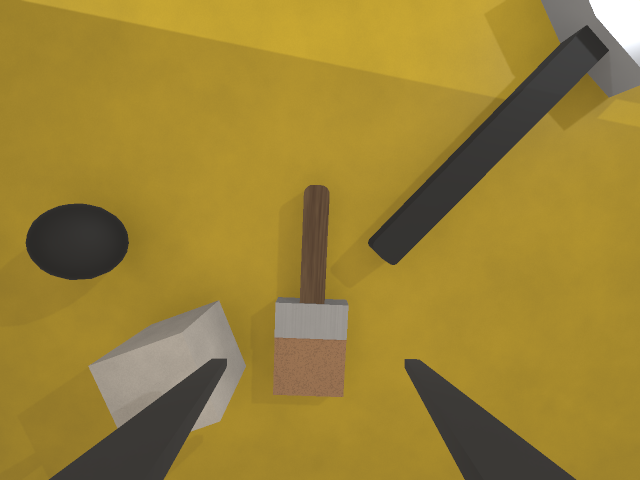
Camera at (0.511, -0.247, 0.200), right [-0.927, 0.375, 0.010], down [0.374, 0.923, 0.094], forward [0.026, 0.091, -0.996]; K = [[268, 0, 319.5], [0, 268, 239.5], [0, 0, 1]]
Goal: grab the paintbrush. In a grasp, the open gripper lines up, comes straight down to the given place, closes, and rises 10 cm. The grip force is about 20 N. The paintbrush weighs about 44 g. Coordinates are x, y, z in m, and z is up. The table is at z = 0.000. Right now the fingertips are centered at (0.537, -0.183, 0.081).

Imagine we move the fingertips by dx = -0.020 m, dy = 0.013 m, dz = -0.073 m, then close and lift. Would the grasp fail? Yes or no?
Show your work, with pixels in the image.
Open fingertips: (291, 313) and (403, 314)
Their height above the table: 0.008 m
Way in: a finger hits the paintbrush at (283, 318).
Answer: Yes

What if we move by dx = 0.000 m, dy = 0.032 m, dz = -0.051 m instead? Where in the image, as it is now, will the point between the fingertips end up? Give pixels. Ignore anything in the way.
(334, 362)
